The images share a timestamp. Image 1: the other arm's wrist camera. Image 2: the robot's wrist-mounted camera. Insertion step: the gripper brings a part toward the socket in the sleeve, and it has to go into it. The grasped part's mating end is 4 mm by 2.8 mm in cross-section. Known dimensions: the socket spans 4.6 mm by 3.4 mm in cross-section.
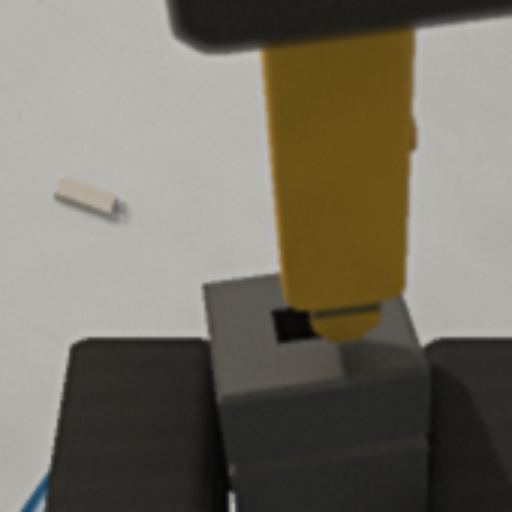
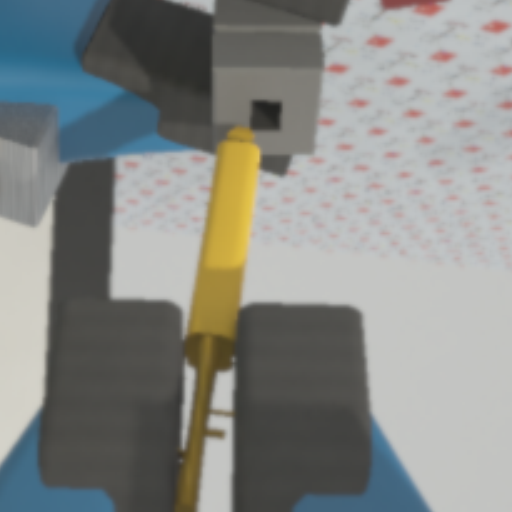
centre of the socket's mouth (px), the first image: [309, 321]
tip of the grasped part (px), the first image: [344, 333]
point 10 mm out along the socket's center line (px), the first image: [299, 188]
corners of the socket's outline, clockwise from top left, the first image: [270, 310], [340, 299], [350, 333], [277, 344]
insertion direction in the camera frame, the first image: [0.04, 0.73, 0.68]
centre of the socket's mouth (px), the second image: [265, 116]
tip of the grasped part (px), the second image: [242, 132]
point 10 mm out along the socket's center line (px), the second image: [266, 185]
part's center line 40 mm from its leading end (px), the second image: [191, 468]
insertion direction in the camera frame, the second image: [0.02, -0.85, 0.53]
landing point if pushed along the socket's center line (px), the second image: [242, 127]
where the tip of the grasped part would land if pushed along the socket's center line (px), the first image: [344, 343]
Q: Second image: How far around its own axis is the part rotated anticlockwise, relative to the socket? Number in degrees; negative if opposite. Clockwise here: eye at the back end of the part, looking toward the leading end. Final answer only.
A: -1
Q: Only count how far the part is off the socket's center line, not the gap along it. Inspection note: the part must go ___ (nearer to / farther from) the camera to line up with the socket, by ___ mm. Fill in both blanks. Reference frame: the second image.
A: Nearer to, 1.7 mm
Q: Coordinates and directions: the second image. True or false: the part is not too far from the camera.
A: False
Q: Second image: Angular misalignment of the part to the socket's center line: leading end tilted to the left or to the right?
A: right
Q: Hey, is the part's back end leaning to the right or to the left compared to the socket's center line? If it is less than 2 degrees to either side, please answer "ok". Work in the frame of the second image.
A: left
